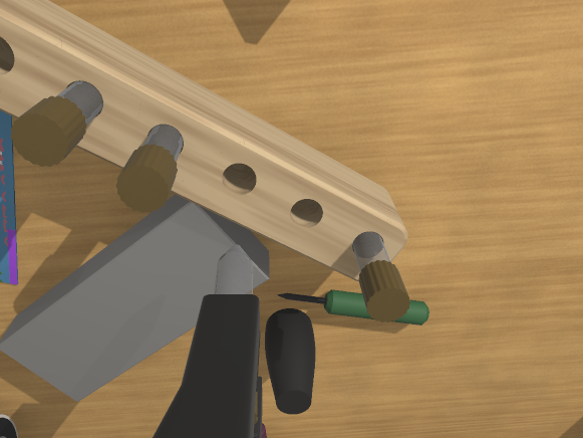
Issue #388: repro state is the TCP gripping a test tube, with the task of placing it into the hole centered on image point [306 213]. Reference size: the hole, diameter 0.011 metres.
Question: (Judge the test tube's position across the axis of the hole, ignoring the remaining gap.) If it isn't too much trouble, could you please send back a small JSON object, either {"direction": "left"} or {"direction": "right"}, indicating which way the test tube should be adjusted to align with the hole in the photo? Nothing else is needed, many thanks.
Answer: {"direction": "right"}

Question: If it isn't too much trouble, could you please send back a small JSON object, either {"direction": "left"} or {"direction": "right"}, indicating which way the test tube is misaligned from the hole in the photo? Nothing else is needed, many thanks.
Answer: {"direction": "left"}

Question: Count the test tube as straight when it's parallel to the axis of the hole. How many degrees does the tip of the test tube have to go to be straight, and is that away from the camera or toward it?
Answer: 3°, away from the camera

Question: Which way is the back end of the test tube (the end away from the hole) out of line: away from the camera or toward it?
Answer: Away from the camera
